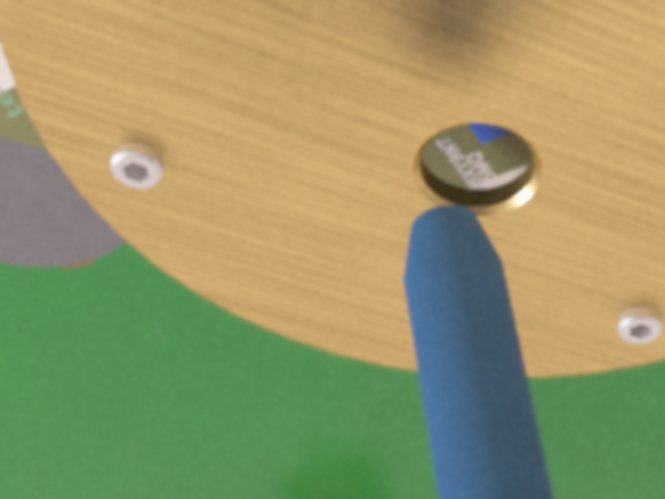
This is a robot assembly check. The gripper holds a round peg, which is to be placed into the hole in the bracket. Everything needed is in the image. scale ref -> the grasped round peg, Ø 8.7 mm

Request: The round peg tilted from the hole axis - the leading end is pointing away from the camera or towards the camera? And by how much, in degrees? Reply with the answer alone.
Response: towards, 7°
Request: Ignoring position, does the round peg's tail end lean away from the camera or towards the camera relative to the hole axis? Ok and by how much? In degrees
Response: away, 7°
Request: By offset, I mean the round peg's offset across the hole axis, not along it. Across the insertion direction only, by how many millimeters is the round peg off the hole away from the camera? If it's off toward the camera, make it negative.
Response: -5.2 mm
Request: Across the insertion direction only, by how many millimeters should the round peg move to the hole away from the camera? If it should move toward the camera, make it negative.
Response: +5.2 mm
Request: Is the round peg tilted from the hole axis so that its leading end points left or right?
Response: left
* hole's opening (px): [476, 171]
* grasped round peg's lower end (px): [444, 226]
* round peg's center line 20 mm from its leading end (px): [482, 424]
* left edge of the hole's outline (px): [418, 170]
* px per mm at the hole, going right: 10.3
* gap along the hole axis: 1.21 cm
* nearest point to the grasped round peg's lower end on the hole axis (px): [476, 265]
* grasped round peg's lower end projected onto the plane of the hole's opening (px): [446, 131]
